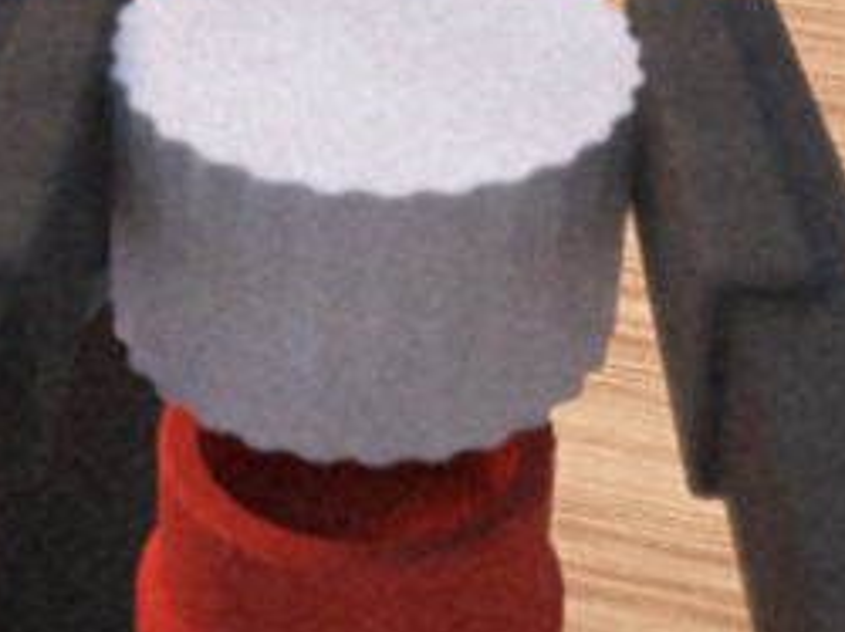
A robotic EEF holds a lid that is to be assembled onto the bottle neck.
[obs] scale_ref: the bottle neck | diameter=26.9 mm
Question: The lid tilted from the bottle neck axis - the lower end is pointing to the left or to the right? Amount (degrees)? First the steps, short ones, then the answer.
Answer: Lower end at [365, 296]
10 mm back along its center line: [371, 169]
If it were straight, that would be at [371, 168]
The difference has a component of 0.4 px to the right
At about 15.71 px/mm, that's 0.4 / 15.71 = 0.0 mm
Its back end leans asin(0.0 / 10) = 0° that way
Answer: 0 degrees
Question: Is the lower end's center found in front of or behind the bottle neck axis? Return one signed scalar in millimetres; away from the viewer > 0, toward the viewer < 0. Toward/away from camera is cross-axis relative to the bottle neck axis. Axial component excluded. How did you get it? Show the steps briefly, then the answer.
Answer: Lower end at [365, 296], bottle neck at [359, 429]
Gap along the axis ≈ 10.9 mm
Pushed straight on, it lands at [359, 428]
Its miss has a component of 1.8 px away from the viewer
Scale that way ≈ 9.65 px/mm
Offset = 1.8 / 9.65 = 0.2 mm
Answer: +0.2
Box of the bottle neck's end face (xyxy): [167, 314, 549, 563]
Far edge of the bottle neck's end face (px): [364, 313]
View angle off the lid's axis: 53 degrees
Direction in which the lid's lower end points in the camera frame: [-0.06, 0.89, 0.45]
